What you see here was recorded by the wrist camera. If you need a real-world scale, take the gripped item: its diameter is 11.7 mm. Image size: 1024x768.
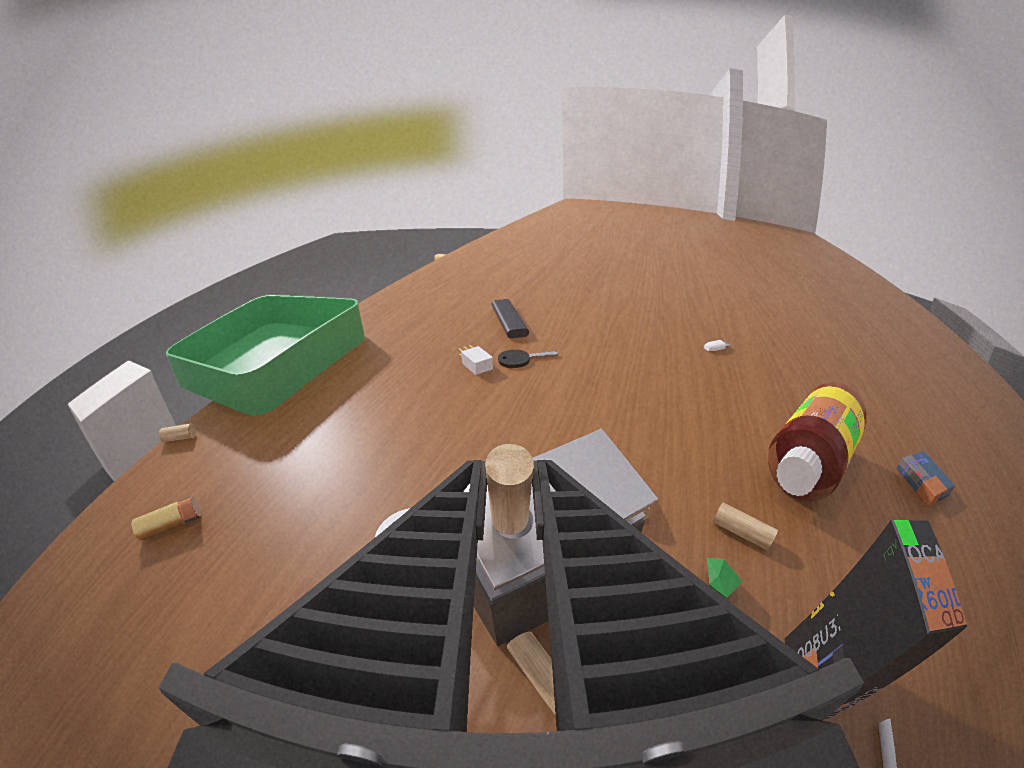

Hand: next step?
Tilt the gripped item's rear end 5 degrees right and 4 degrees to the far side, pivoting on its tip. Move the gripped item 1 mm right. Then guide it straight in.
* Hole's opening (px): [512, 519]
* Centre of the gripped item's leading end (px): [509, 517]
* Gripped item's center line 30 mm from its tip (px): [509, 472]
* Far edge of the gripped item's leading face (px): [513, 501]
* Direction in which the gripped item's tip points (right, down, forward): [0.00, 0.66, 0.75]
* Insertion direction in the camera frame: [-0.10, 0.70, 0.71]
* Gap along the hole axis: 2 mm
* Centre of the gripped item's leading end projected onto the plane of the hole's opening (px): [509, 520]
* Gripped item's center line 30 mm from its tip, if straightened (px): [520, 466]
